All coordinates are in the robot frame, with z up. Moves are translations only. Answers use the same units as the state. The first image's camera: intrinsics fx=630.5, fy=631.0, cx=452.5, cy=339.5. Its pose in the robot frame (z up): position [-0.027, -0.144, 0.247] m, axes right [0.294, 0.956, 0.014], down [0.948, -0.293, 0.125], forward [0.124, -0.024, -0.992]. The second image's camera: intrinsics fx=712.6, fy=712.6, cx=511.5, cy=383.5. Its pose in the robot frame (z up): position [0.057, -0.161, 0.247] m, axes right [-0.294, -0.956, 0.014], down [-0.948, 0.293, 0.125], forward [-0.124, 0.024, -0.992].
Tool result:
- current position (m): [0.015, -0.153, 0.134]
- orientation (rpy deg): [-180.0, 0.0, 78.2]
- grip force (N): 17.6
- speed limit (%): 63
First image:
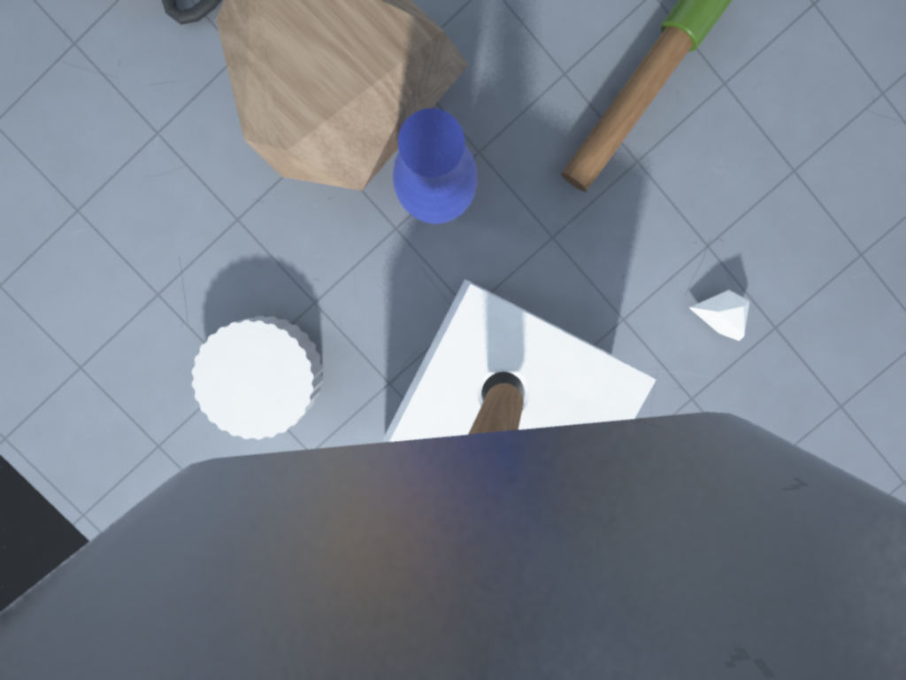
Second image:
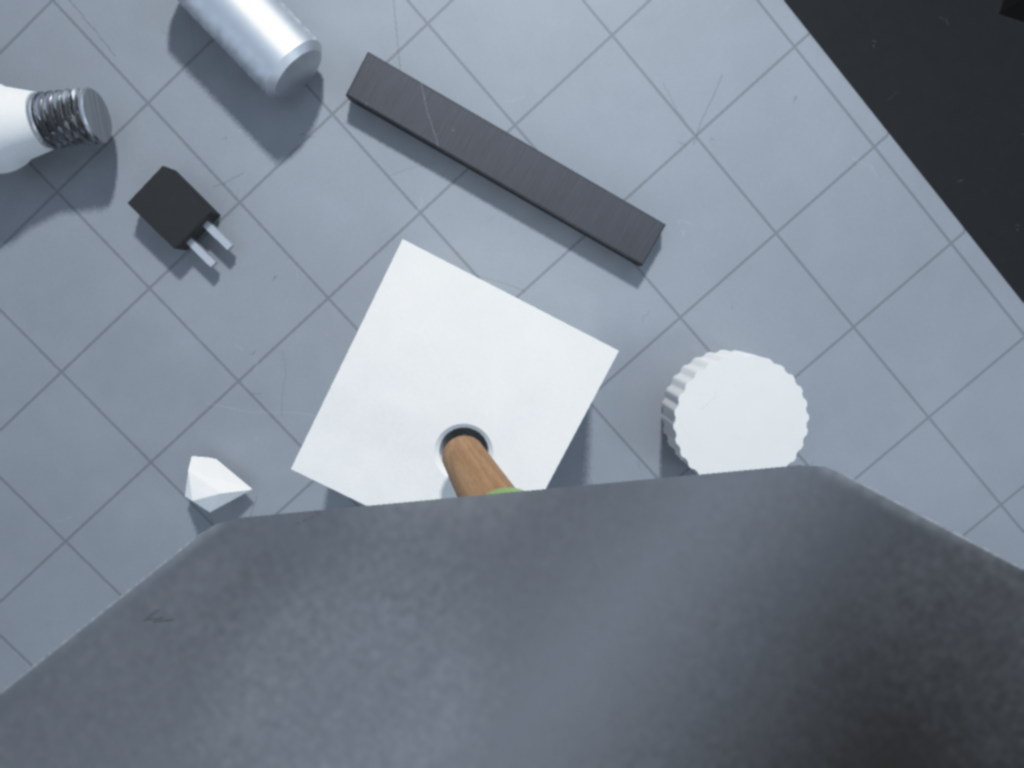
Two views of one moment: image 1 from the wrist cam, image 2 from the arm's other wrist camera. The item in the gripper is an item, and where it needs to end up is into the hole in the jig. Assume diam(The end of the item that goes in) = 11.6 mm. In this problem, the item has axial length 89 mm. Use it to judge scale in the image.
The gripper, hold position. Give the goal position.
[0.015, -0.153, 0.134]
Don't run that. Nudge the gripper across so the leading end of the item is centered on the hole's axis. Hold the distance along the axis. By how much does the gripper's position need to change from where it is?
[-0.001, 0.001, 0.000]
